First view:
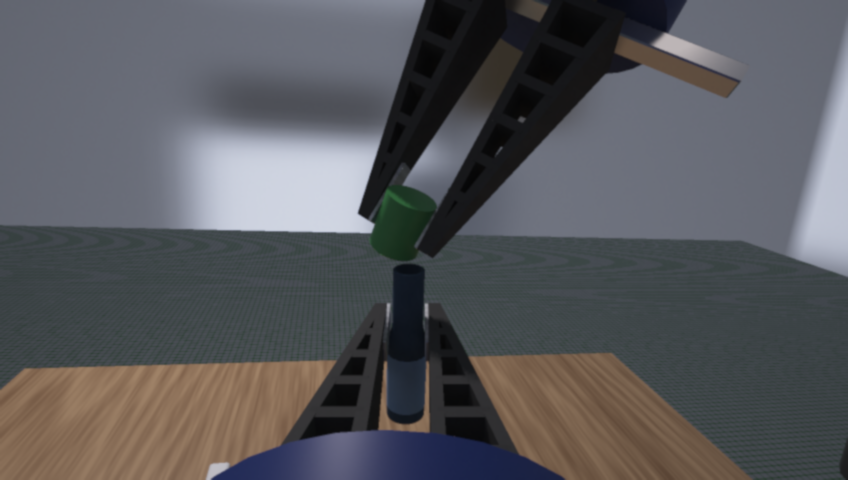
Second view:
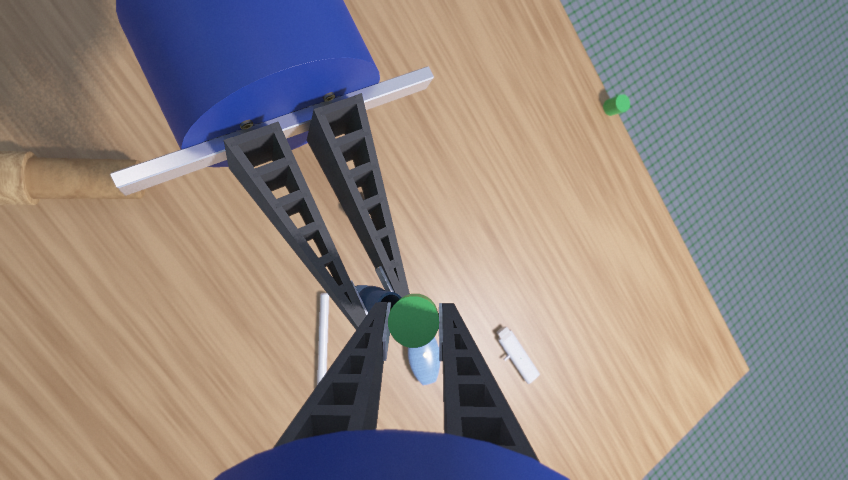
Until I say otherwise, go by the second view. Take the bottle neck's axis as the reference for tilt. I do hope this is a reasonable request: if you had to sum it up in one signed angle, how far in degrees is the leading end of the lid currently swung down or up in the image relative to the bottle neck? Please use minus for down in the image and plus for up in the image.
+6°
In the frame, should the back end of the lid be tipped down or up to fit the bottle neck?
up
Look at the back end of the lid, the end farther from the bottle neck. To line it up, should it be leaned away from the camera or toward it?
Away
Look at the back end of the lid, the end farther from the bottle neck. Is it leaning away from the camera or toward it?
Toward it
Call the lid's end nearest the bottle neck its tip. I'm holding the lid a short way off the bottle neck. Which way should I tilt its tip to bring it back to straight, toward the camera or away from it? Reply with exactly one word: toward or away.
toward
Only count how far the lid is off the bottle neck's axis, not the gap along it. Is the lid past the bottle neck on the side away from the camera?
Yes
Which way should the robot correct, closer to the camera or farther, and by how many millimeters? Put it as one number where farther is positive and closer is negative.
-8 mm
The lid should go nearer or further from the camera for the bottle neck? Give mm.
Nearer, 8 mm.
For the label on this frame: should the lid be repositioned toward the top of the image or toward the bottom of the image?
Top
